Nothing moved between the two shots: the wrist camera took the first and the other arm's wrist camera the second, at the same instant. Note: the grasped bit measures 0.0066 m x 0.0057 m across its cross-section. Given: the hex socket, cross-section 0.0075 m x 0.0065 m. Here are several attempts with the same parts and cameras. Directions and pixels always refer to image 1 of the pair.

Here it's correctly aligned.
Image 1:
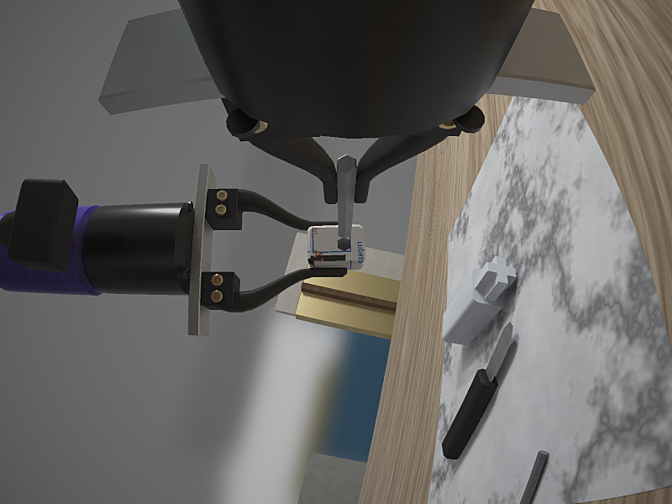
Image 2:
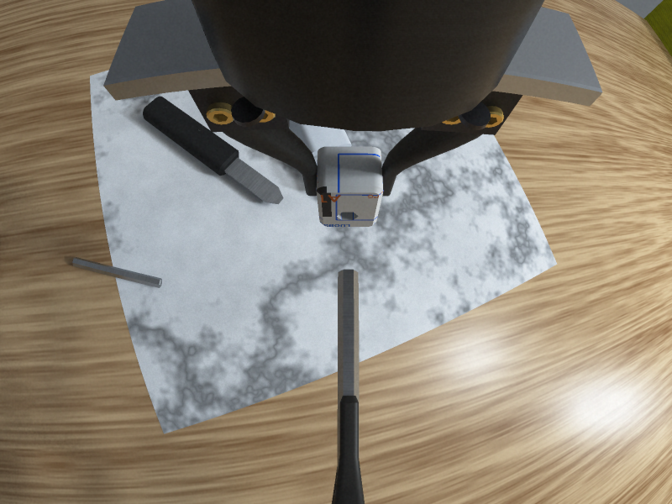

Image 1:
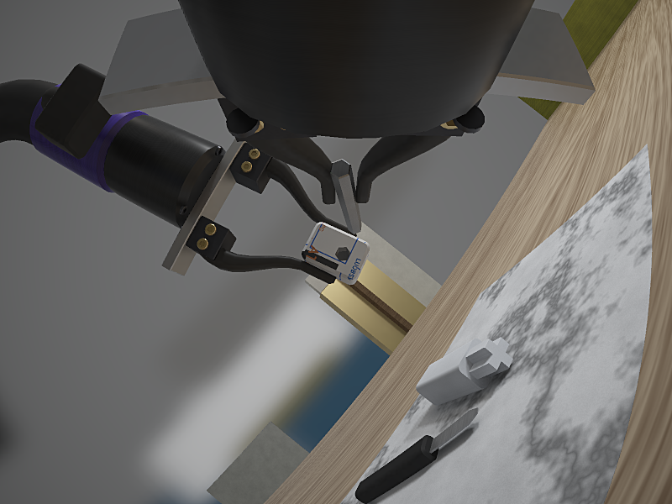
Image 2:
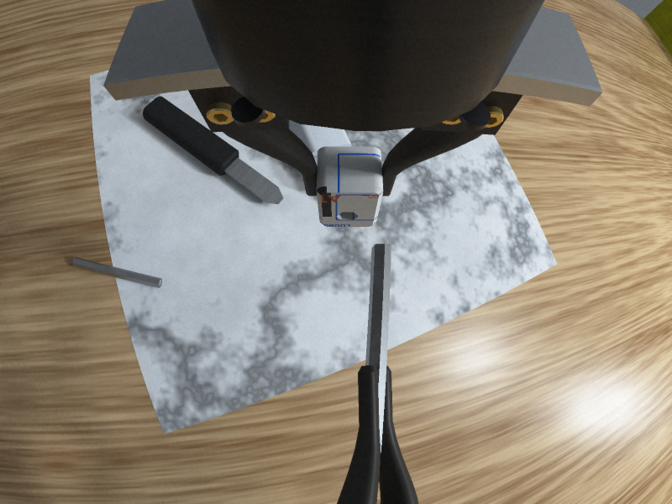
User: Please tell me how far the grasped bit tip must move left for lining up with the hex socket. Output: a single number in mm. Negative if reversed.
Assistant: 6
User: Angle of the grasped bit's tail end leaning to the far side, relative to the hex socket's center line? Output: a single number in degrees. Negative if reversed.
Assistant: -3
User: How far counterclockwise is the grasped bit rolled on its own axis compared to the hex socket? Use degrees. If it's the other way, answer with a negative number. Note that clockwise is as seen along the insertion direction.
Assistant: 16
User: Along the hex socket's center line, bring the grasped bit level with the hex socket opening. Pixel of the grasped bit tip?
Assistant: (354, 234)
